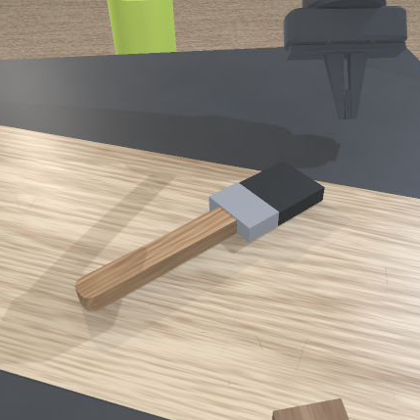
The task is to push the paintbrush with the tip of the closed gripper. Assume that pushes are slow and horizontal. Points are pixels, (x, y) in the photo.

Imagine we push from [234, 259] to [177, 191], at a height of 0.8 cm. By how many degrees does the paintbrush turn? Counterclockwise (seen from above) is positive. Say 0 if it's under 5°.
-43
